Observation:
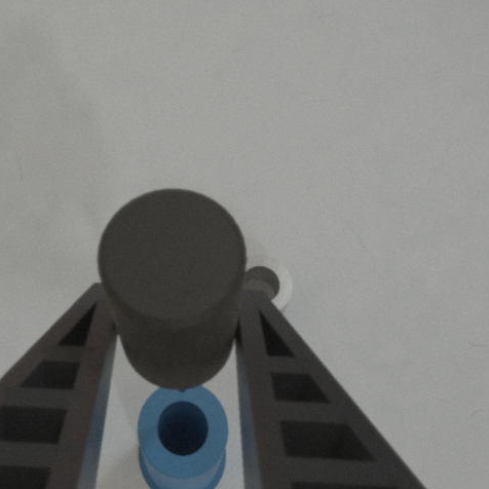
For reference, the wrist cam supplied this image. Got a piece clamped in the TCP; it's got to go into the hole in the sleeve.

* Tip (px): (182, 387)
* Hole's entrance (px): (182, 427)
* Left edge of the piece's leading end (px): (177, 387)
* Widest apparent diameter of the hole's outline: 55 px
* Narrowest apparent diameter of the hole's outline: 51 px
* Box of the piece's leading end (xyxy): [177, 382, 187, 392]
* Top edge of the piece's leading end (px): (182, 382)
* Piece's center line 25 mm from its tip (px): (179, 359)
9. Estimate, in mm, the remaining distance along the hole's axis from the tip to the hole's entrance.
Can't tell exactly from nearly end-on: about 1 to 20 mm. A side view would settle it.
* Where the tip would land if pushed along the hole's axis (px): (181, 402)
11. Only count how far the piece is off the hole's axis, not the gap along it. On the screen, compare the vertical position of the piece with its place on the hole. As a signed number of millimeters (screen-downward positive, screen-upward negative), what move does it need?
+6 mm
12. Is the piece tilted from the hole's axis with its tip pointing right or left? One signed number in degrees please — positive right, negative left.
1
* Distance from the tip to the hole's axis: 6 mm
